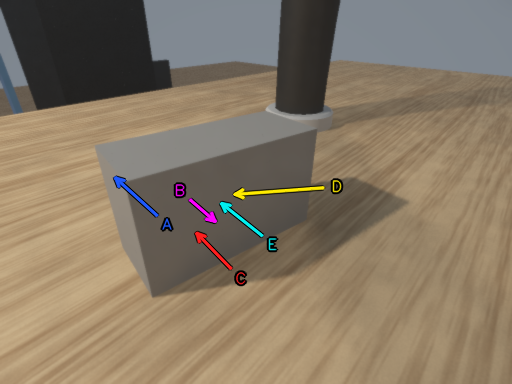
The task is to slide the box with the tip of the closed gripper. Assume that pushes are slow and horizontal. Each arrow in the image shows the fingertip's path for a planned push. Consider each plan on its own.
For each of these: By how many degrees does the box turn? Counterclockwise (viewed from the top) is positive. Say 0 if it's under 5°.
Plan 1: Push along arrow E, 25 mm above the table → 0
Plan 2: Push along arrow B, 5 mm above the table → 0
